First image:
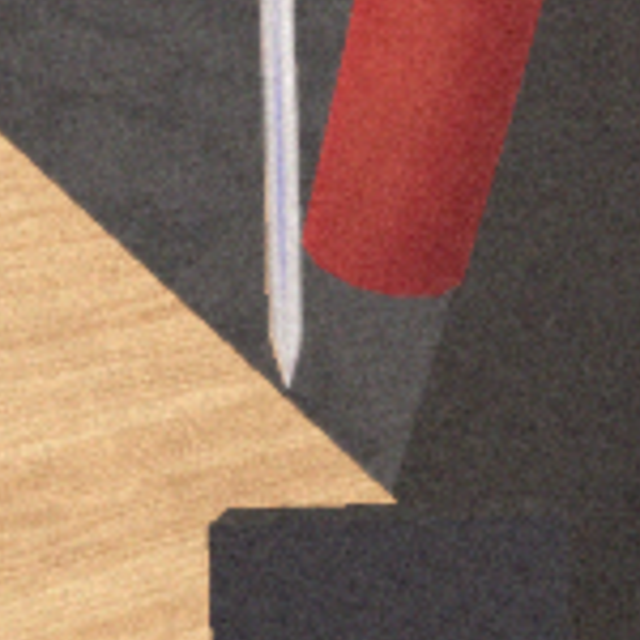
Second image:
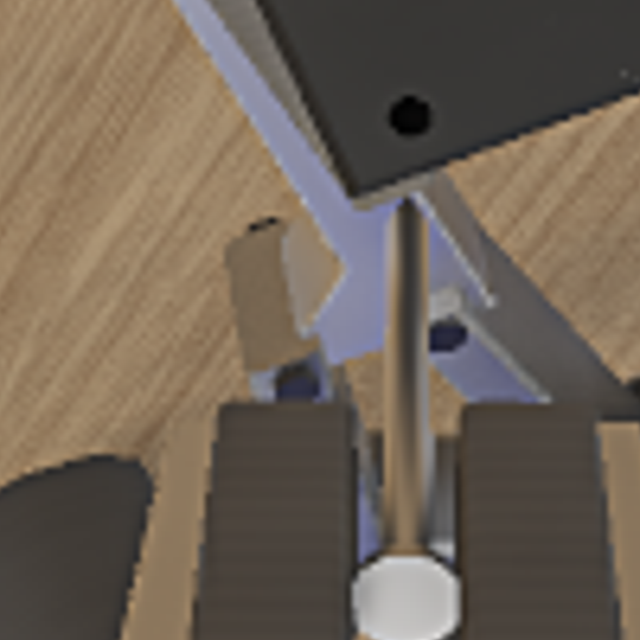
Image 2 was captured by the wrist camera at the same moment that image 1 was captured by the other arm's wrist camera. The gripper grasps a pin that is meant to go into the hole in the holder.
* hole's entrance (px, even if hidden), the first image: (300, 510)
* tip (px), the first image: (287, 385)
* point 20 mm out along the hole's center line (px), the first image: (293, 260)
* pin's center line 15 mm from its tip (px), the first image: (282, 197)
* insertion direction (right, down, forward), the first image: [0.03, 1.00, -0.04]
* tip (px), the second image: (408, 197)
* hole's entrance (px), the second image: (410, 117)
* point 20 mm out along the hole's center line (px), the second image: (410, 250)
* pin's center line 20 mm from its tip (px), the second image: (407, 346)
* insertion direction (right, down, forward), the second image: [0.03, -0.46, 0.89]
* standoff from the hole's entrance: 10 mm
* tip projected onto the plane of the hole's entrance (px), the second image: (408, 135)
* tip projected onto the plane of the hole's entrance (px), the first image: (291, 509)
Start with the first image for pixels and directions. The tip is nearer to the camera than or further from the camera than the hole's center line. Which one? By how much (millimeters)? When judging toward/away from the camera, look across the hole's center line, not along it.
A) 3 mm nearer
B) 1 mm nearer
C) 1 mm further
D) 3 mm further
B
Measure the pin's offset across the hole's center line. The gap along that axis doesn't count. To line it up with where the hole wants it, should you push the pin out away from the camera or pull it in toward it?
Push out
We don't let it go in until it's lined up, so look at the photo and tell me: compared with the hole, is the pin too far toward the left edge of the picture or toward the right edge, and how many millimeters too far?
Toward the left edge, 1 mm
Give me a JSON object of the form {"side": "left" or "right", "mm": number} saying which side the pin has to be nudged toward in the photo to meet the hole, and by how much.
{"side": "right", "mm": 1}
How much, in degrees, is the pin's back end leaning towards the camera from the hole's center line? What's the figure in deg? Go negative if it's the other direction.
0.0
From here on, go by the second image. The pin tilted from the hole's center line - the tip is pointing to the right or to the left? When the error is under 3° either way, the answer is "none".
none
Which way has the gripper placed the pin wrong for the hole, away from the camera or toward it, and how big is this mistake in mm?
Away from the camera, 1 mm.
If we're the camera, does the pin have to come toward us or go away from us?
toward us
